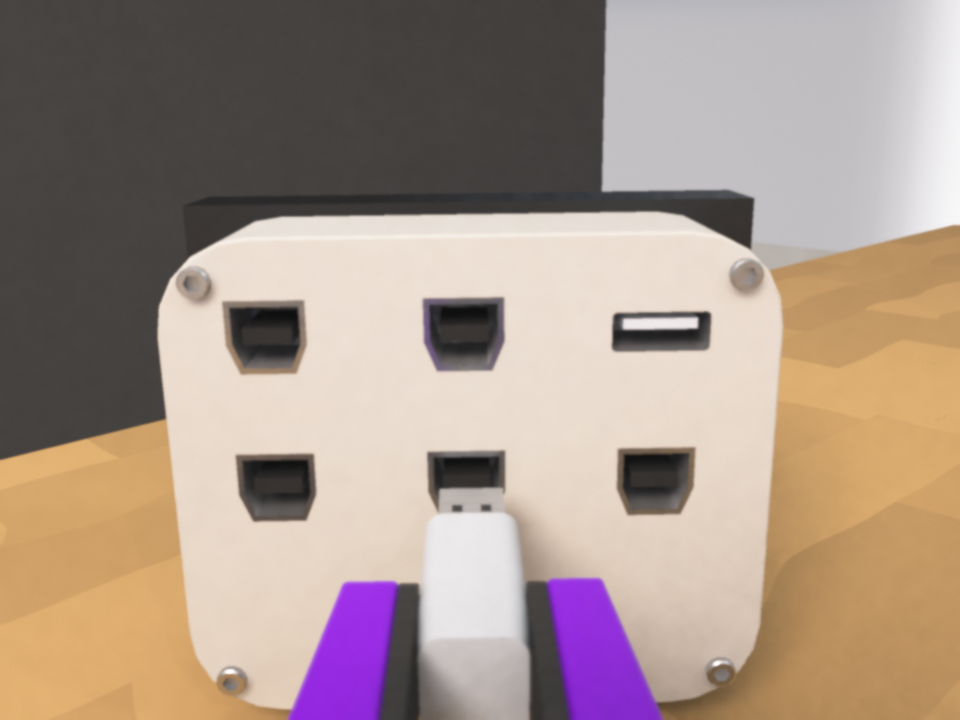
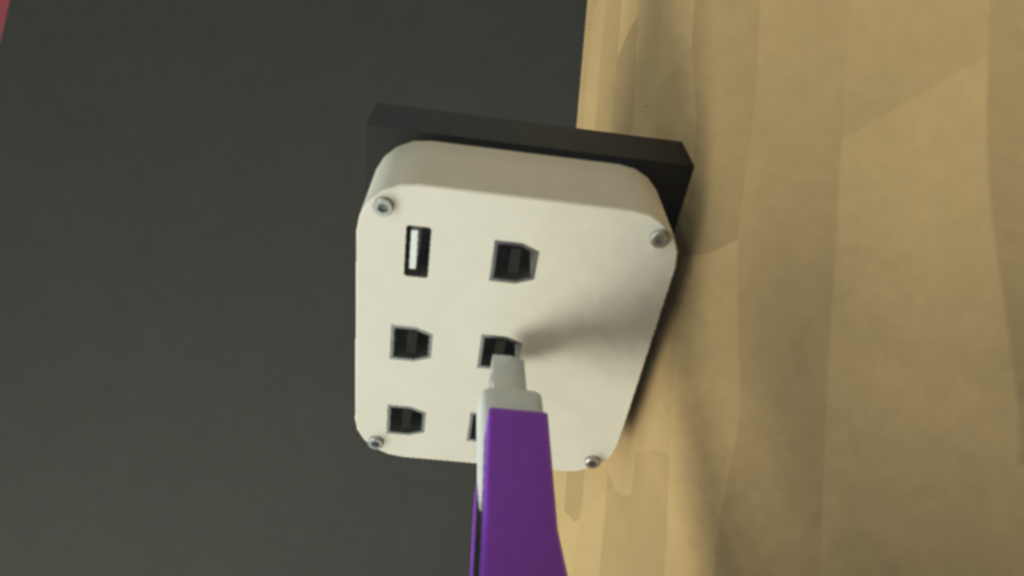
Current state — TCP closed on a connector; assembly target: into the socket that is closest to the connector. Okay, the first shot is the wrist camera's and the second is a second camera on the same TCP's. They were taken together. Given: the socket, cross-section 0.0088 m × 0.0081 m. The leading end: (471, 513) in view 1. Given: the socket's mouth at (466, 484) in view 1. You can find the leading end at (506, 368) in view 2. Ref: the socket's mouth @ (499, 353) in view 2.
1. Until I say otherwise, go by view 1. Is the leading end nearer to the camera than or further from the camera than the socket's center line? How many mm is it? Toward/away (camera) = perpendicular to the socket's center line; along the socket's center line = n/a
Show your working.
View 1: leading end at (471, 513), socket at (466, 484)
View 2: leading end at (506, 368), socket at (499, 353)
Let g be the gap along the axis, d the offset away from view 1's camera, and s the offset to the right in view 1
s ≈ 0.6 mm
In view 1 it looks 3.6 mm out along the axis: 0.39 g + 0.92 d - 0.01 s = 3.6
In view 2 it looks 3.4 mm out along the axis: 0.65 g + 0.09 d - 0.76 s = 3.4
Solving: g = 5.7 mm, d = 1.5 mm
Answer: Further, 1.5 mm
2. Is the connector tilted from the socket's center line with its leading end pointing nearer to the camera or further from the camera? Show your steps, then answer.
Leading end at (471, 513)
30 mm back along its center line: (473, 656)
If it were straight, that would be at (473, 644)
The difference has a component of 12.3 px further from the camera
At about 9.02 px/mm, that's 12.3 / 9.02 = 1.4 mm
Its rear end leans asin(1.4 / 30) = 3° that way, so its leading end points nearer to the camera
Answer: Nearer
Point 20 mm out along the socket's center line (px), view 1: (466, 554)
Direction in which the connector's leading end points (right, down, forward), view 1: [-0.02, -0.31, 0.95]
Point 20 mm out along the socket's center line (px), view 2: (498, 414)
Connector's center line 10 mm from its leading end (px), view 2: (508, 399)
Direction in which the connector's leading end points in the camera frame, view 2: [-0.05, -0.58, 0.82]
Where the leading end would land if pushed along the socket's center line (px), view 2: (506, 351)
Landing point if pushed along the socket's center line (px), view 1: (471, 495)
